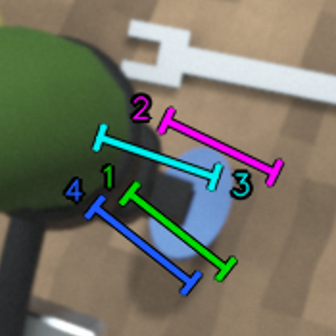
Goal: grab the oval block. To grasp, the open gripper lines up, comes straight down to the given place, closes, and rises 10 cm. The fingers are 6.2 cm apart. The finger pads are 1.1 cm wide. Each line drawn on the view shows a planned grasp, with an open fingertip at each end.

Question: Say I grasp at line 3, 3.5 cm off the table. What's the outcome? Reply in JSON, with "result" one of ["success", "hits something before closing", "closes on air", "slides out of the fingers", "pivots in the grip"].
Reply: {"result": "hits something before closing"}
